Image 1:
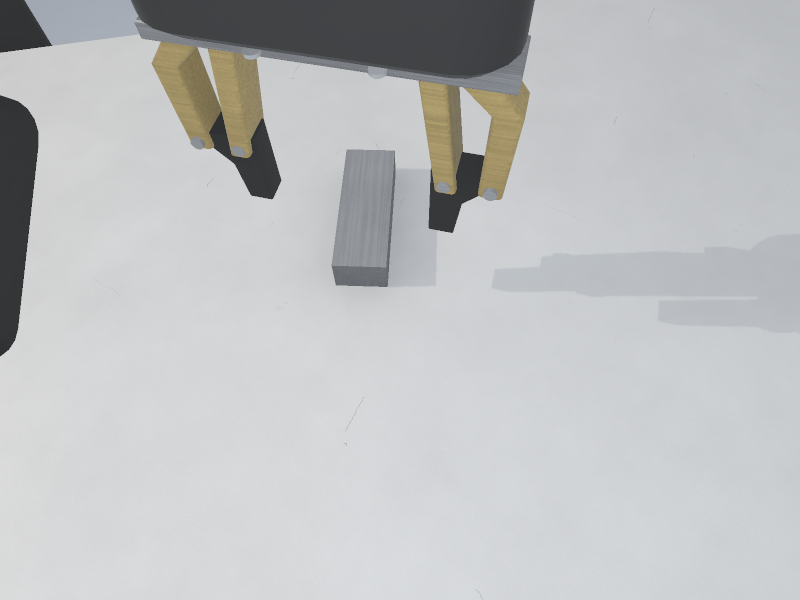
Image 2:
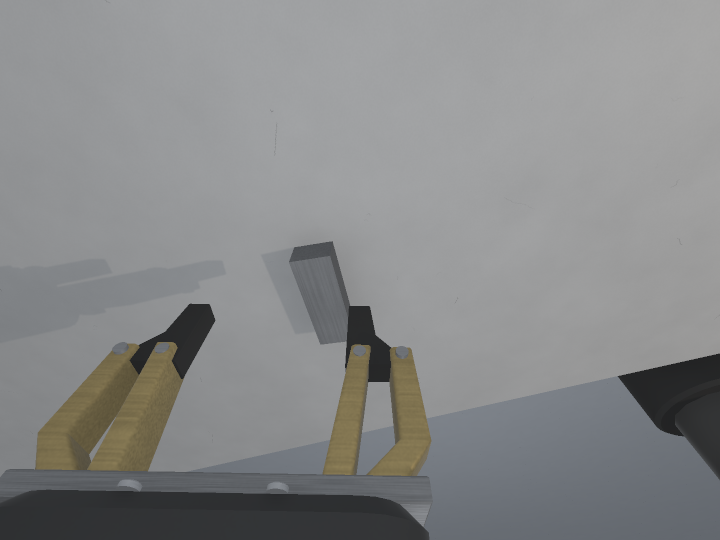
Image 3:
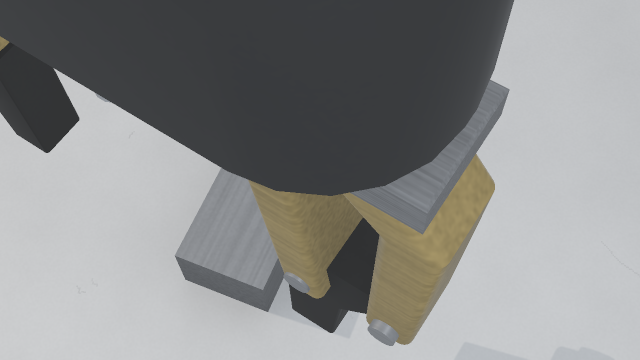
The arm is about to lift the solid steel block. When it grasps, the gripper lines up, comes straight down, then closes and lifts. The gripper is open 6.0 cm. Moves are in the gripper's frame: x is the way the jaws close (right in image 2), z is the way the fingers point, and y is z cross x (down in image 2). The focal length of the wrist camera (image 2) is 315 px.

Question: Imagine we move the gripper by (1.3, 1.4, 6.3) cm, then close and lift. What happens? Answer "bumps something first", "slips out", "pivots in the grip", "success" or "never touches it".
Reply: success
